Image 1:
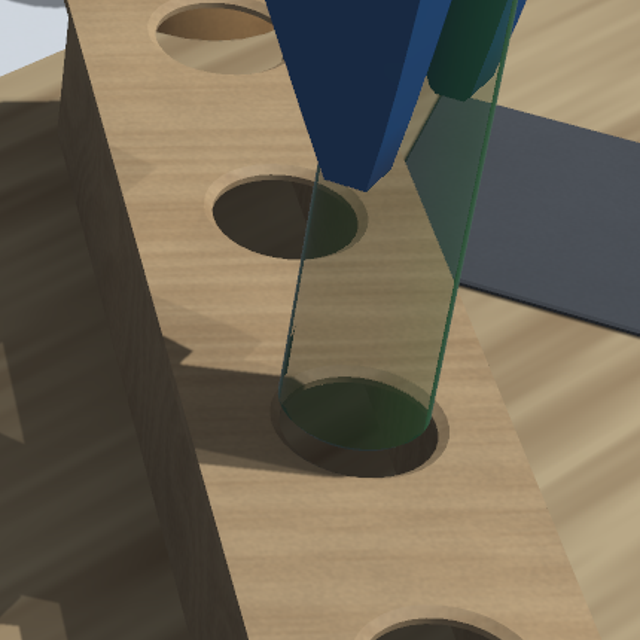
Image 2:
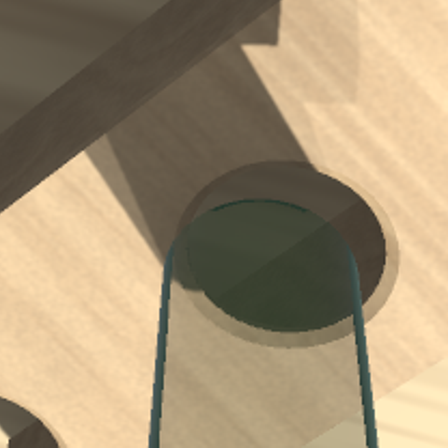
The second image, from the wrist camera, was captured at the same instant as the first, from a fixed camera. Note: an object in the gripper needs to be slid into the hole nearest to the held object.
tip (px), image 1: x=353, y=408
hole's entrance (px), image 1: x=359, y=420
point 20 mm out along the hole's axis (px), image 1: x=381, y=296
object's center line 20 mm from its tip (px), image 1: x=378, y=279
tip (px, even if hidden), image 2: x=259, y=276
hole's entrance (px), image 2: x=285, y=256
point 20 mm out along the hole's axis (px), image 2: x=282, y=386
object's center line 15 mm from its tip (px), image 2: x=261, y=374
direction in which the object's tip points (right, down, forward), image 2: [0.09, -0.39, 0.92]
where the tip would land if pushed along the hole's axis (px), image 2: x=260, y=255
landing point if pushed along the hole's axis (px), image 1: x=349, y=430

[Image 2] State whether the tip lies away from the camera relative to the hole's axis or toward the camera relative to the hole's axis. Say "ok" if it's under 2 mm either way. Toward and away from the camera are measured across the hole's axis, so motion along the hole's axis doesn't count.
ok

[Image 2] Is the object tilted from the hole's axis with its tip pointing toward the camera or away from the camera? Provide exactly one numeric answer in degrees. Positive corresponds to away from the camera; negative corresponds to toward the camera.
0

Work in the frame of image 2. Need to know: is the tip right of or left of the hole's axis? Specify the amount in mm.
left, 2.5 mm

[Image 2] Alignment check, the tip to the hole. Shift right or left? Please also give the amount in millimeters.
right, 2.5 mm

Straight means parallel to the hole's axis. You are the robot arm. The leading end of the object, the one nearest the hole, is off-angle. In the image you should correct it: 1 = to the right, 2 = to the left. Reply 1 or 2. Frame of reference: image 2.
1
